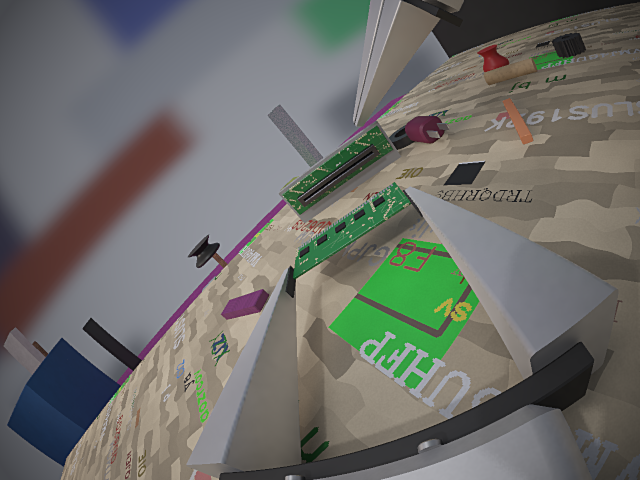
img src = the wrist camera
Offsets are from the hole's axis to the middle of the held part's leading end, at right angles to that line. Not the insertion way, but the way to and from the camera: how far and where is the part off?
2 mm too far from the camera
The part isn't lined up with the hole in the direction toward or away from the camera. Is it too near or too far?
Too far
